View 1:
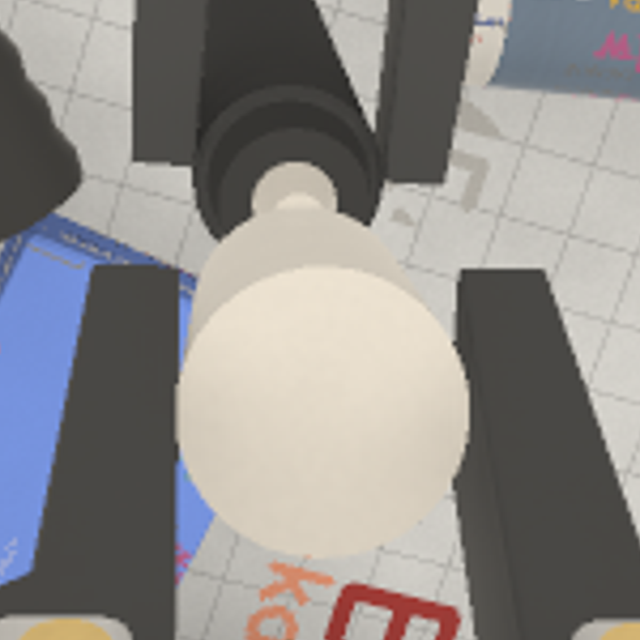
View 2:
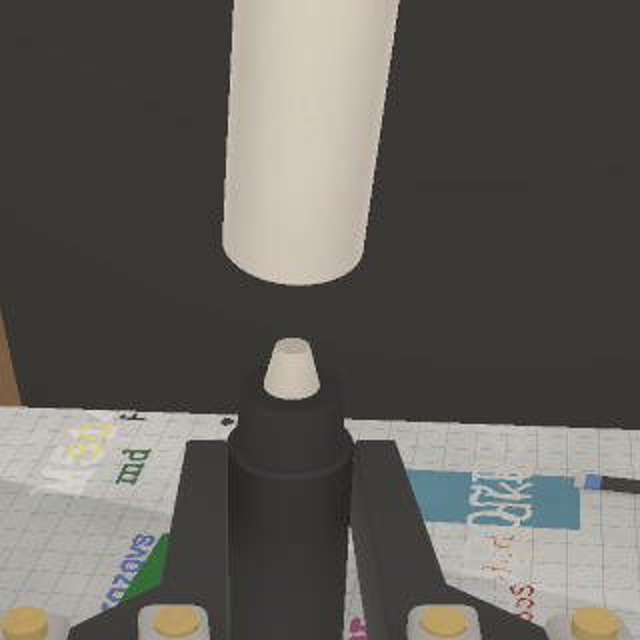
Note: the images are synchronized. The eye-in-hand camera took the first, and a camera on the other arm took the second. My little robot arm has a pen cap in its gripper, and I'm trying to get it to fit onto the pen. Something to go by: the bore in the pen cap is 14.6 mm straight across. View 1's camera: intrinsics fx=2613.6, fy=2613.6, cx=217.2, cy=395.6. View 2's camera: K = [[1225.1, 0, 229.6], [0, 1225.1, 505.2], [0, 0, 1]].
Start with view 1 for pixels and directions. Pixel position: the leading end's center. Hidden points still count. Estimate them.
(301, 314)
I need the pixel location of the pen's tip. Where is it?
(298, 219)
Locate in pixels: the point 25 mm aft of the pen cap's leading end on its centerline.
(309, 353)
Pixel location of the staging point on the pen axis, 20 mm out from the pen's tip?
(315, 283)
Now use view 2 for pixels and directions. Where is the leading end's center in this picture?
(292, 245)
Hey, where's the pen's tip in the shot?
(292, 346)
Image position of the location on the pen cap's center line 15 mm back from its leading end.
(303, 131)
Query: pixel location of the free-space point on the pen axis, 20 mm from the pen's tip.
(295, 189)
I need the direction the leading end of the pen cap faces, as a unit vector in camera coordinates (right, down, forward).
[-0.04, 0.70, 0.71]
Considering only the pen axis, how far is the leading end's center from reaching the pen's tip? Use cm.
1.10 cm
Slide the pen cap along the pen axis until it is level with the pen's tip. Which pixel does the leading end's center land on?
(290, 326)
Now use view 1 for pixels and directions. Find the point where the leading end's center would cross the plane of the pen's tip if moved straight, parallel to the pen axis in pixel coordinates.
(292, 278)
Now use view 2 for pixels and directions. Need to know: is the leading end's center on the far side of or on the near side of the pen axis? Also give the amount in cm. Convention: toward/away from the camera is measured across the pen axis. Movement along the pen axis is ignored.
0.50 cm to the far side
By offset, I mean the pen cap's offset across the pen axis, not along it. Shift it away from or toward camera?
Toward
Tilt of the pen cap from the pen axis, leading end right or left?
Left
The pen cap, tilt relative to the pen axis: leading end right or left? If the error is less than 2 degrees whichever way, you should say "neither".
Left
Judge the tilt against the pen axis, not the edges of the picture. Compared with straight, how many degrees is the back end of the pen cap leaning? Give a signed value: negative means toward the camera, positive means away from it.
-9°
